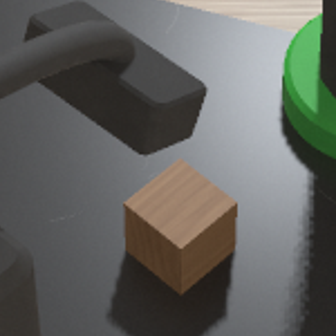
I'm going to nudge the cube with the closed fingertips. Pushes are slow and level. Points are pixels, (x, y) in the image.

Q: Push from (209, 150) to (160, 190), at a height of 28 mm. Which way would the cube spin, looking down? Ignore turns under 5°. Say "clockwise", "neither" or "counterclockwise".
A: counterclockwise
